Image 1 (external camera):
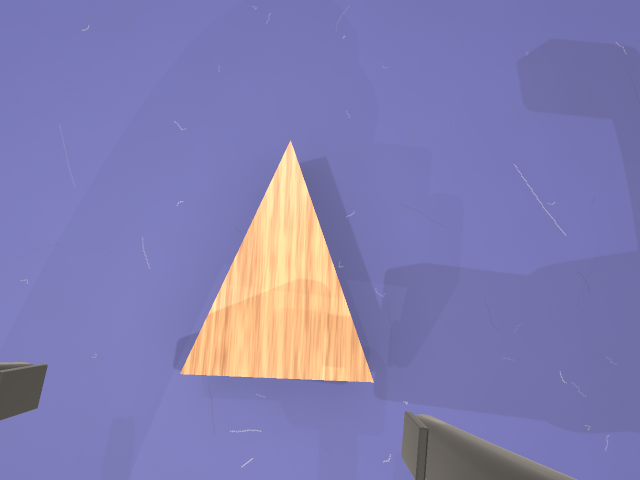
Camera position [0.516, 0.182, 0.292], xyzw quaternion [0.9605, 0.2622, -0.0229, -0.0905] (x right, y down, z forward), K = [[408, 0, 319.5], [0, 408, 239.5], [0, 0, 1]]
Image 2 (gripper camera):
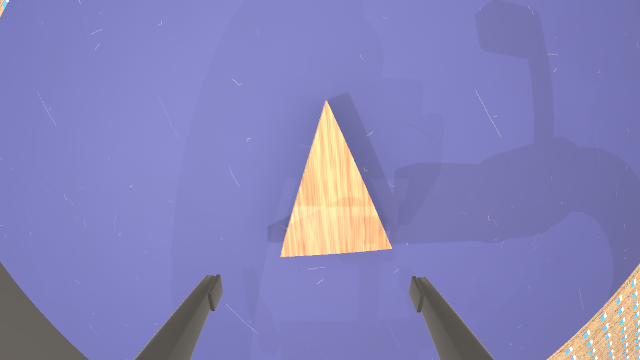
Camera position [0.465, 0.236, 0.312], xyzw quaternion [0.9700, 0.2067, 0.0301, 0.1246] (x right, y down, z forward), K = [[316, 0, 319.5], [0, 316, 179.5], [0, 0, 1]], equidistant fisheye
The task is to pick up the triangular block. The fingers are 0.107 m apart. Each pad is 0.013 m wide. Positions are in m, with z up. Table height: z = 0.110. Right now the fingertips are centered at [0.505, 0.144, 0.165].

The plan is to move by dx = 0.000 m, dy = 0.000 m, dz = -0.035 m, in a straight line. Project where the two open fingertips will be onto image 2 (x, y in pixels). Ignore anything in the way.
[235, 254] and [396, 256]

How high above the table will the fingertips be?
0.020 m

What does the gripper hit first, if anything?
Nothing

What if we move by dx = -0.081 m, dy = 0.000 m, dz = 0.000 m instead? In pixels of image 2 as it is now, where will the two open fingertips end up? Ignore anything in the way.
[104, 224] and [275, 234]

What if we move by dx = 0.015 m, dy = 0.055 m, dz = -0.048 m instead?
[289, 186] and [447, 187]

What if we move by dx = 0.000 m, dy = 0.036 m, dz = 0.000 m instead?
[240, 232] and [442, 232]
